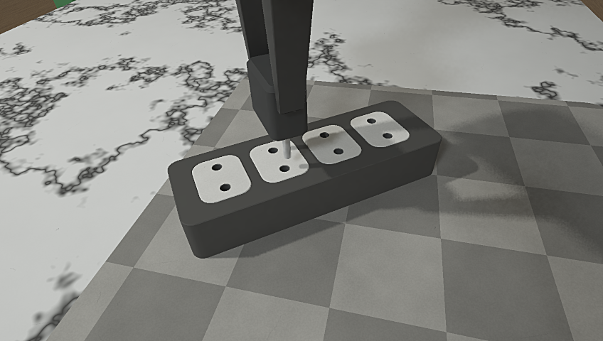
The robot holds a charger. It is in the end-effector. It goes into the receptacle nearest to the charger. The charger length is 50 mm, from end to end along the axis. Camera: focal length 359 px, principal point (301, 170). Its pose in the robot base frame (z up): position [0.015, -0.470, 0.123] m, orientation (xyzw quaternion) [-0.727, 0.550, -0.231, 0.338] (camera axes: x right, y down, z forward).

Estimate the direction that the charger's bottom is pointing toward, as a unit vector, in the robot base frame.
[0.00, 0.00, -1.00]
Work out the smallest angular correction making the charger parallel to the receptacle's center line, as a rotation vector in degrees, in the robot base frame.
[0, 0, 0]
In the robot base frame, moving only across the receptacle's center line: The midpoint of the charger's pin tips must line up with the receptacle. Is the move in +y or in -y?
+y
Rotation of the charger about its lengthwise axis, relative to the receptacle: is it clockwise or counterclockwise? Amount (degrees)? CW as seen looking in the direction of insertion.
Clockwise, 2°
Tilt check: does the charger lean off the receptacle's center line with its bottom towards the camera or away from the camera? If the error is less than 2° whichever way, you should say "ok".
ok
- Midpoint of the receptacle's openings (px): (278, 159)
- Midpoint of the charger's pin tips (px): (281, 147)
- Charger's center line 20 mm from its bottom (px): (279, 119)
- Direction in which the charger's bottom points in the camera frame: [0.04, 0.75, 0.66]
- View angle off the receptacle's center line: 50°
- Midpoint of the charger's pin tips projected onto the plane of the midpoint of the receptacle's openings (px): (282, 157)
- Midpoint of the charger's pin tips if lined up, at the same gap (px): (277, 149)
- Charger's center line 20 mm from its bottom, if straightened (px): (279, 119)
